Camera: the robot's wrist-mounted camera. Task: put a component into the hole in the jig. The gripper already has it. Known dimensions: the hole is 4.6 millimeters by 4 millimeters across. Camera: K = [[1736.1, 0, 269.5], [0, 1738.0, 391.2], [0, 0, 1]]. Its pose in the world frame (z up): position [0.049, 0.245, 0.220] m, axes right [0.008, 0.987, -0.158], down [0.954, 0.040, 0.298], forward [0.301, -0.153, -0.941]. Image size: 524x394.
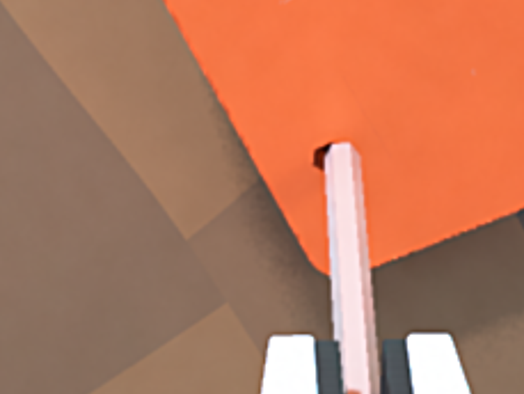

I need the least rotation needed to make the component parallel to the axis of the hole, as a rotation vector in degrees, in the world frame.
[-1, 4, 0]

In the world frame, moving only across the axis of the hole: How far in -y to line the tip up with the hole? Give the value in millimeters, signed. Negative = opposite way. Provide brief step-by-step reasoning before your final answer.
Move right ≈ -1.5 mm, along [-0.09, 0.99, -0.14]
Move away from the camera ≈ 0.6 mm, along [0.92, 0.03, -0.39]
y: -1.5 × 0.99 + 0.6 × 0.03 = -1.5 mm
Answer: 1.5

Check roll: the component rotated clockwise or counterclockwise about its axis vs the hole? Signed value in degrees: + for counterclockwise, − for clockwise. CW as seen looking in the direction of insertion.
-20

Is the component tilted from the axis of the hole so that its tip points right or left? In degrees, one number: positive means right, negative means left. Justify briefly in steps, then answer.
Tip at [342, 156]
30 mm back along its center line: [351, 291]
If it were straight, that would be at [356, 307]
The difference has a component of 3.5 px left
At about 9.46 px/mm, that's 3.5 / 9.46 = 0.4 mm
Its tail end leans asin(0.4 / 30) = 1° that way, so its tip points right
Answer: 1

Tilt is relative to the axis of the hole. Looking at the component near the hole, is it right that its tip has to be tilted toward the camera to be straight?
Yes

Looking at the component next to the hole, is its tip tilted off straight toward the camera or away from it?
Its tip is tilted off away from the camera.
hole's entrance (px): [329, 158]
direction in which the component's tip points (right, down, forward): [0.00, -0.59, 0.81]
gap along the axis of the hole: 0.7 mm
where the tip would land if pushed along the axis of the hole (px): [341, 153]
